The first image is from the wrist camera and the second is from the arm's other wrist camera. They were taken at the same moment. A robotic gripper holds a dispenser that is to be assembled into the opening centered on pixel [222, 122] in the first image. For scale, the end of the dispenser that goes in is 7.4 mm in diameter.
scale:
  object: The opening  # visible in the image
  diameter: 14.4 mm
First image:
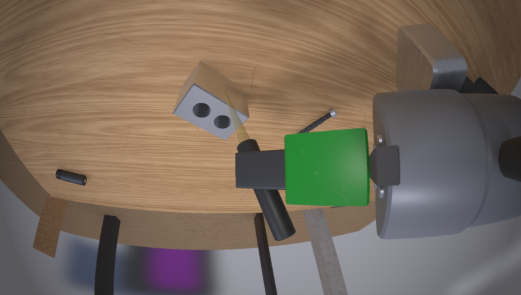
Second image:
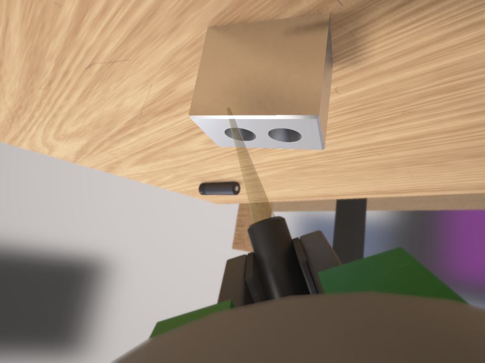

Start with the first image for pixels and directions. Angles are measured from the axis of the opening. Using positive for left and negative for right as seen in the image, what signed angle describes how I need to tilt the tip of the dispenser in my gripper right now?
-17°

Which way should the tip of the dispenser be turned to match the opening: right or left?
Right

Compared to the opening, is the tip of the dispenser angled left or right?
Left.

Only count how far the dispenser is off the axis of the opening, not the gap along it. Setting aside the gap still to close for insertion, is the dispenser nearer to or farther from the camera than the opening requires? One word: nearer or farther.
nearer

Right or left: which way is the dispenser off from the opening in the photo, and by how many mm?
Right, 1 mm

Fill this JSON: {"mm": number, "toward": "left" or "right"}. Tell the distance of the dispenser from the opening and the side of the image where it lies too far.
{"mm": 1, "toward": "right"}

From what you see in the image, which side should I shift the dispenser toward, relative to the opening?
The left

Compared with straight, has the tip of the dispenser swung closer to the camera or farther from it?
closer
